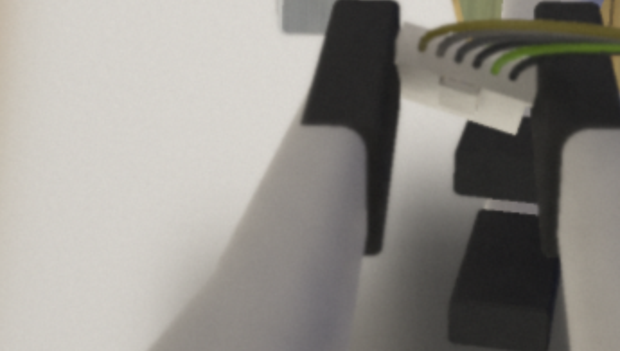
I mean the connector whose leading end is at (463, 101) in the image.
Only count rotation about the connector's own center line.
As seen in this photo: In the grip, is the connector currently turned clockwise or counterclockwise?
clockwise
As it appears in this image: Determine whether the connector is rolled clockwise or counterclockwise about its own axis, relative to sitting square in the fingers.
clockwise
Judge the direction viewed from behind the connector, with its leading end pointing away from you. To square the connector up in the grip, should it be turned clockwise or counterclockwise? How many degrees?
17° counterclockwise
